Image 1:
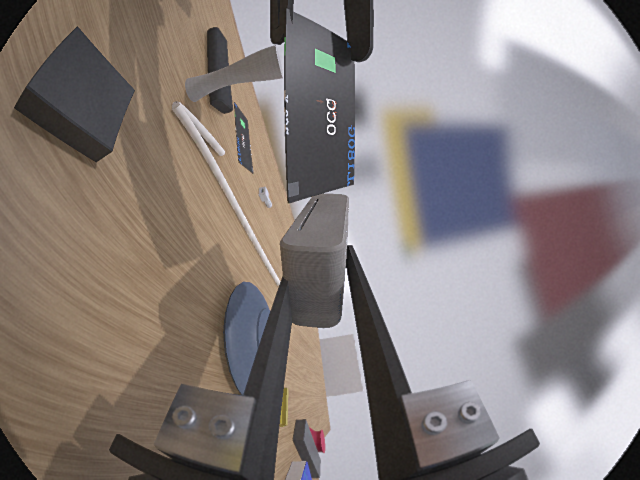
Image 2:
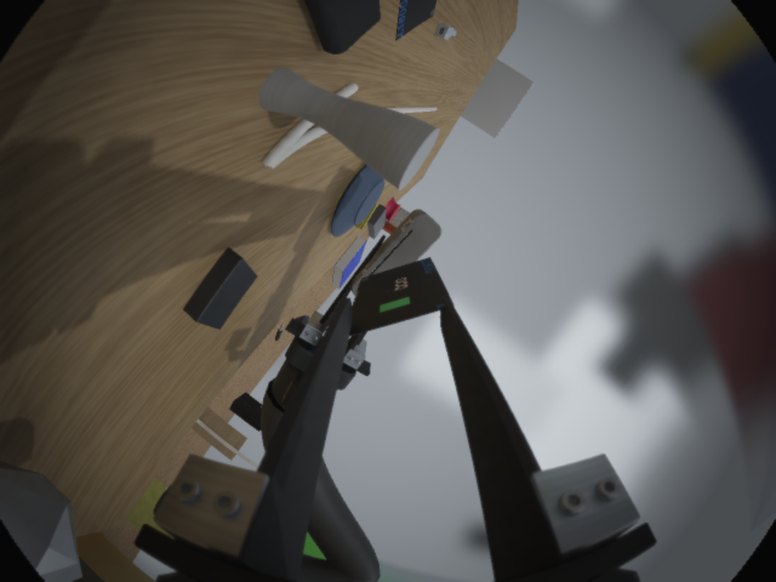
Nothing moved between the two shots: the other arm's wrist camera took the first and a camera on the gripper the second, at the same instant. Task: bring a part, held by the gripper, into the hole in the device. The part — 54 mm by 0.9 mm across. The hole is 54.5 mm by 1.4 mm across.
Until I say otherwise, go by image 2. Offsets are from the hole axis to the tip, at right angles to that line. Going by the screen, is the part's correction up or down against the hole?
The correction is up on the screen.
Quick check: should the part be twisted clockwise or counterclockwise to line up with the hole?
counterclockwise
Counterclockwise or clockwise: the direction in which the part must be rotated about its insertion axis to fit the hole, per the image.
counterclockwise
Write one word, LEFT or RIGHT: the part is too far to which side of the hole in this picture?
RIGHT
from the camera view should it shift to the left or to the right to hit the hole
to the left
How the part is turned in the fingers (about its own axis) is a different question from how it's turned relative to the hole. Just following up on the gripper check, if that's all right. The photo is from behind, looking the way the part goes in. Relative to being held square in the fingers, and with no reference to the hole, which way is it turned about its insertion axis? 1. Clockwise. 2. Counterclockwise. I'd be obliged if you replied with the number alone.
2
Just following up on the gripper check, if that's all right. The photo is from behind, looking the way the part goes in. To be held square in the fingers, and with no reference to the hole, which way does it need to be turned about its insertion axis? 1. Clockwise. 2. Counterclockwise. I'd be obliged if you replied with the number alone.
1
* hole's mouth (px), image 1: (310, 211)
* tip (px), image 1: (326, 192)
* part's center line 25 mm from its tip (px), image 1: (326, 142)
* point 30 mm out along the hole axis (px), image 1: (309, 153)
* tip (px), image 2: (395, 268)
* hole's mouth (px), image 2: (387, 256)
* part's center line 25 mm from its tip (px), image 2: (395, 279)
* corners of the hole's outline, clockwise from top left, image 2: (410, 230), (412, 231), (366, 280), (365, 279)
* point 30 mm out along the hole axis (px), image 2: (387, 267)
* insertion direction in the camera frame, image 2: [0.02, -0.36, 0.93]
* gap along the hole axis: 10.5 mm
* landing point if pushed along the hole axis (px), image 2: (395, 264)
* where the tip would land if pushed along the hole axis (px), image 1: (326, 212)
